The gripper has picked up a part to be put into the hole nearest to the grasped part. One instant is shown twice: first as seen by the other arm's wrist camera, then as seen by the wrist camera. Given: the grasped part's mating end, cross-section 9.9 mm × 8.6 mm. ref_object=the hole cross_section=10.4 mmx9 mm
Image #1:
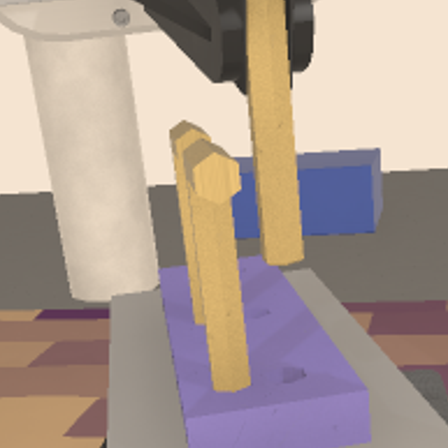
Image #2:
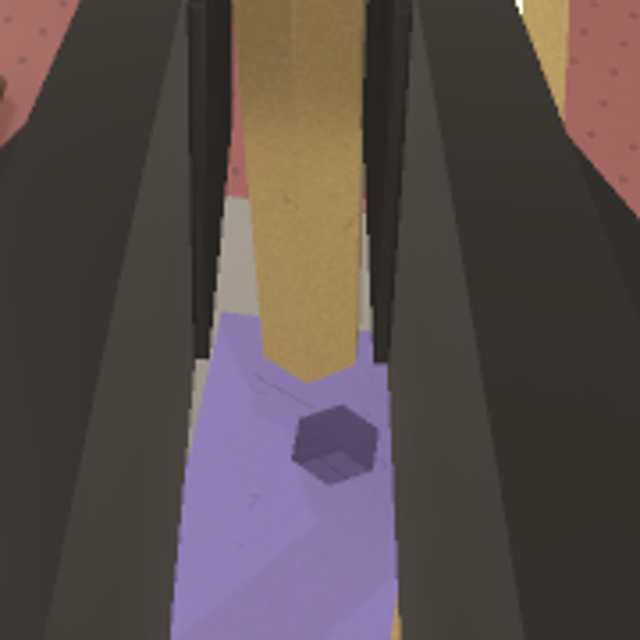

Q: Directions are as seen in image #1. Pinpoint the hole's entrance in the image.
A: [285, 375]
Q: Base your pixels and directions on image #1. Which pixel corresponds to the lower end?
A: [283, 261]
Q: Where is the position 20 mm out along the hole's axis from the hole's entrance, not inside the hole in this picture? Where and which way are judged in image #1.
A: [278, 295]
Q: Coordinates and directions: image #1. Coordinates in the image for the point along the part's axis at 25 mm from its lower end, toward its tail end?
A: [273, 150]
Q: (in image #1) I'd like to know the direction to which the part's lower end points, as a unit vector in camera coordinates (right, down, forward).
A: [0.09, 0.95, 0.30]
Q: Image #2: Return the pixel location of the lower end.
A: [312, 340]
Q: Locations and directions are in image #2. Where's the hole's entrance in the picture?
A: [335, 444]
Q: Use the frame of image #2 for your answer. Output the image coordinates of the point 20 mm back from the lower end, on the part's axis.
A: [308, 226]
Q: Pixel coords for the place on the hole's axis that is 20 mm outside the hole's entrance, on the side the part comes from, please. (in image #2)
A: [339, 354]
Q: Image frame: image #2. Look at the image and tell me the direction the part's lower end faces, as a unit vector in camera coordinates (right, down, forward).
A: [0.01, 0.66, 0.75]
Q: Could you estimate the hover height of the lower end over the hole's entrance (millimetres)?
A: 27.0 mm
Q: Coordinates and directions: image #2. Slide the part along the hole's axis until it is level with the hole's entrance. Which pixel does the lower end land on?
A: [311, 464]
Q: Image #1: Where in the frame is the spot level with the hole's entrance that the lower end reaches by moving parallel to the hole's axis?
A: [292, 369]
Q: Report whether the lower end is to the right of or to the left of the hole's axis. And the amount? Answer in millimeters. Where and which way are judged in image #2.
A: Left, 2.6 mm
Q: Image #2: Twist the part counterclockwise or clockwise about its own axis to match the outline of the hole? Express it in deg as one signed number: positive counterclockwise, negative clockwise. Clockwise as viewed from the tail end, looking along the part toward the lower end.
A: -3
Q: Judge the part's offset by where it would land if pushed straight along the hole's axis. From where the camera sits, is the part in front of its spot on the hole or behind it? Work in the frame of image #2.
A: in front
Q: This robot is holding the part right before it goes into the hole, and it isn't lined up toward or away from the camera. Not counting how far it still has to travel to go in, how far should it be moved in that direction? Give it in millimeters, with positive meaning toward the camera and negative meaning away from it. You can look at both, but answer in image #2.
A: -2.6 mm
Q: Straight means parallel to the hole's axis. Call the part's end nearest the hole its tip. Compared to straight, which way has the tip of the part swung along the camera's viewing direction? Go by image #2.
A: Away from the camera
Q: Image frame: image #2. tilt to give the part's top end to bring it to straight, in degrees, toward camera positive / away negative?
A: -3°
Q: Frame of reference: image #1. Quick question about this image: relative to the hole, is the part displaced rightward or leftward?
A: It's displaced rightward.
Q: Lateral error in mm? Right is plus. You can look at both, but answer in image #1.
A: 1.7 mm
